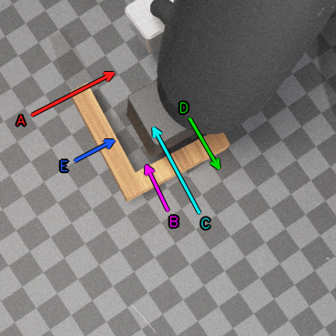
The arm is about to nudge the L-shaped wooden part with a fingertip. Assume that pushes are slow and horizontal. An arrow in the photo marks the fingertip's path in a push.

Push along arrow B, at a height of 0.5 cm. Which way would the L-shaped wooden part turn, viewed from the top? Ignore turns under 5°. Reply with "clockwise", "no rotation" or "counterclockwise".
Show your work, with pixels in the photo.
The push goes from [167, 210] to [146, 166].
In the photo, it goes mostly up.
The center of mass is at [139, 151].
The push's line passes through the center of mass.
Pushing up, through the center of mass, slides it with almost no turn.
Answer: no rotation
